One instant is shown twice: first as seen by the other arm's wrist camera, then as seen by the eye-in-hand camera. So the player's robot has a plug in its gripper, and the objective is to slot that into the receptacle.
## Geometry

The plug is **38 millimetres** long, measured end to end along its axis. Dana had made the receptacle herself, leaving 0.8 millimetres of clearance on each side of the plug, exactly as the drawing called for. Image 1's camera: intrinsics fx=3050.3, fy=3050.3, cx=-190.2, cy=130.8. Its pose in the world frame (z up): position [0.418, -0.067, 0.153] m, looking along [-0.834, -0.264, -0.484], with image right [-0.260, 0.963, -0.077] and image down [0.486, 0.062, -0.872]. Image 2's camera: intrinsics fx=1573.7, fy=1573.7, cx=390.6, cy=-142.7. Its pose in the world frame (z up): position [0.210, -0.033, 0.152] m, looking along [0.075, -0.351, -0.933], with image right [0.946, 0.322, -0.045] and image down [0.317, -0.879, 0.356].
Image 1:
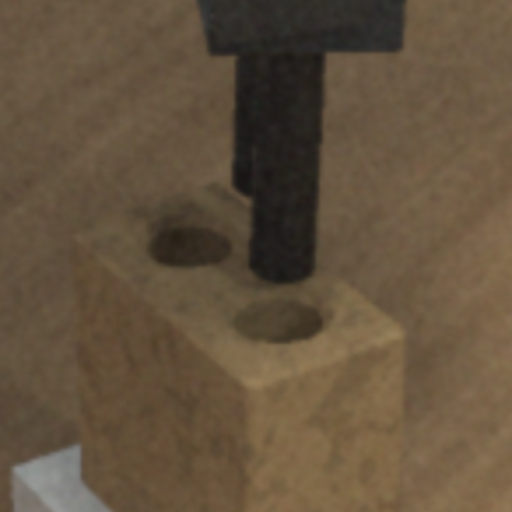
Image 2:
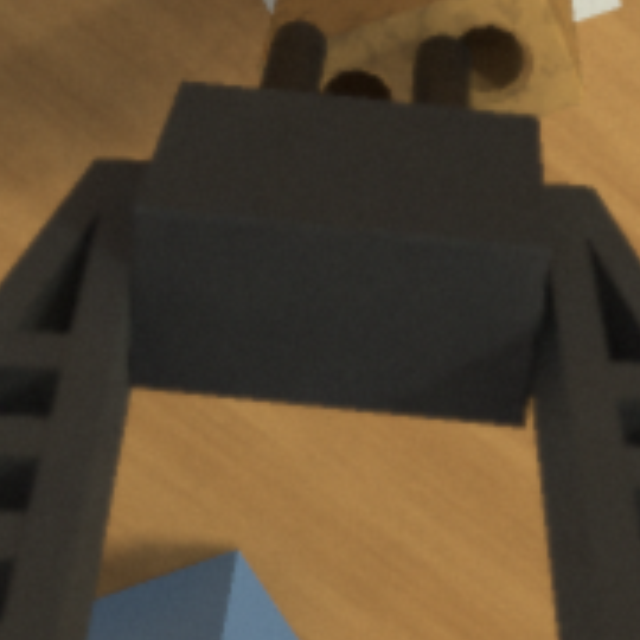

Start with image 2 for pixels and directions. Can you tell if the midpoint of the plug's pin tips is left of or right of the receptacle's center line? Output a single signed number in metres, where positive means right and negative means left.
-0.0044

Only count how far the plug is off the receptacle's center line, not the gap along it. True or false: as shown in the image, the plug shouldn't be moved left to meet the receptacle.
True

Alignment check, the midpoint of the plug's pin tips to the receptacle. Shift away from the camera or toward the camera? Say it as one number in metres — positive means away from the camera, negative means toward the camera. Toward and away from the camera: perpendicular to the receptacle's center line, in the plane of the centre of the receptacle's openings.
+0.0034

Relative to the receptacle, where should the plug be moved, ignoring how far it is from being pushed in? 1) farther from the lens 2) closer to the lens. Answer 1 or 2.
1

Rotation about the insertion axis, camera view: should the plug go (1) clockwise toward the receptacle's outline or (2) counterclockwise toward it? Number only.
2

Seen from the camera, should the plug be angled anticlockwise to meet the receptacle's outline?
Yes

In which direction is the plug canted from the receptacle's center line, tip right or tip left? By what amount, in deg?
0°

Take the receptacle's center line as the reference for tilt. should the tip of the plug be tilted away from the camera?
no

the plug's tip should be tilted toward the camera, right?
yes
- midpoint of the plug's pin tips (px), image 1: [272, 225]
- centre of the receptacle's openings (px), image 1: [232, 276]
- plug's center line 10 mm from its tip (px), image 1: [277, 105]
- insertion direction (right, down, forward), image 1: [0.08, 0.87, 0.48]
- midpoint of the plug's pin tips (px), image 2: [371, 52]
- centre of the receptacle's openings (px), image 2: [421, 85]
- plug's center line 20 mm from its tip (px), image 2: [353, 174]
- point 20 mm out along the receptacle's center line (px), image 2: [413, 219]
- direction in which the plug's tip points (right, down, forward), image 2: [0.05, -0.32, 0.95]
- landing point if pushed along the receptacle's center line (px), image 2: [372, 44]
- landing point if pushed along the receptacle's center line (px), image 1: [272, 241]
